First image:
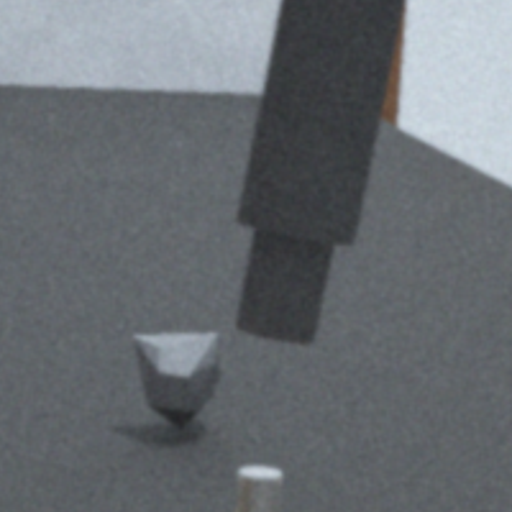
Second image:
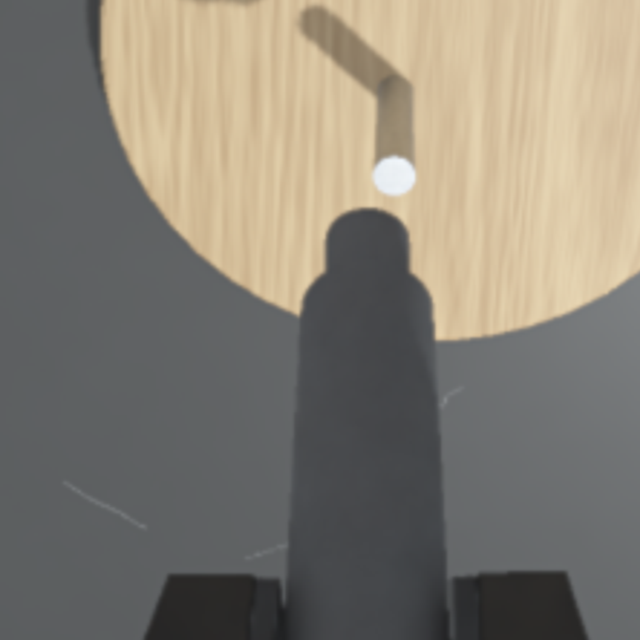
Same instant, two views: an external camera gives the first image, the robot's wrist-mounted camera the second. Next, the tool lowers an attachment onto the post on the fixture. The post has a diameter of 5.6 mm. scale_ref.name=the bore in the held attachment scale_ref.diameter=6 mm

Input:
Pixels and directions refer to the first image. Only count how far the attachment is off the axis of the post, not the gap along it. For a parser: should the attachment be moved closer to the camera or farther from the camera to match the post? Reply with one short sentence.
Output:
It should be moved farther from the camera.
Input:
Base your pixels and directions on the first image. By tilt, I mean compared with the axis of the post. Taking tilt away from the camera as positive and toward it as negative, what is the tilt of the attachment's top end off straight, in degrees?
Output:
+5°
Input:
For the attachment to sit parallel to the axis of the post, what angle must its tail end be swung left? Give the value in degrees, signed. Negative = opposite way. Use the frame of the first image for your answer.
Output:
8
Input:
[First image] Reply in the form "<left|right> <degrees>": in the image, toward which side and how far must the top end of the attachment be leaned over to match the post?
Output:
left 8
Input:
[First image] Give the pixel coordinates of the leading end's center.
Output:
[274, 335]
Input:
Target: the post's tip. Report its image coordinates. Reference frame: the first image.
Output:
[260, 472]
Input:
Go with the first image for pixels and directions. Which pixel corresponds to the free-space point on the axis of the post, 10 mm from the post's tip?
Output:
[265, 396]
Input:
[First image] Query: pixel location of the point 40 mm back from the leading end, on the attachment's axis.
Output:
[338, 22]
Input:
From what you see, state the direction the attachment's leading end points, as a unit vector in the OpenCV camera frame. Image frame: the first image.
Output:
[-0.19, 0.97, 0.13]
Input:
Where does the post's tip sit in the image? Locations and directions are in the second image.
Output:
[394, 176]
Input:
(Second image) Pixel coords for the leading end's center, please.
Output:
[367, 239]
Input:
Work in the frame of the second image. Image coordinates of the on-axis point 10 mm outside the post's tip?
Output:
[393, 211]
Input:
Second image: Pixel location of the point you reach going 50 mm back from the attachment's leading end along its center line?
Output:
[366, 567]
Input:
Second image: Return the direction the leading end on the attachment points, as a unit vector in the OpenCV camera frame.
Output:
[-0.01, -0.63, 0.77]
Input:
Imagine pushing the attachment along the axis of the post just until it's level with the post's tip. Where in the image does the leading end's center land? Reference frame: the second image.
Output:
[370, 170]
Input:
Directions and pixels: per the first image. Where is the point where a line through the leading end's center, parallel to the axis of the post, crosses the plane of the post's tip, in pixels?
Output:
[264, 478]
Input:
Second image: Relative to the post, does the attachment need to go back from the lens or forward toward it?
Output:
Back from the lens, 0.7 mm.
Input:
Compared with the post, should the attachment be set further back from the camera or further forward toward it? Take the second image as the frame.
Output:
Further back
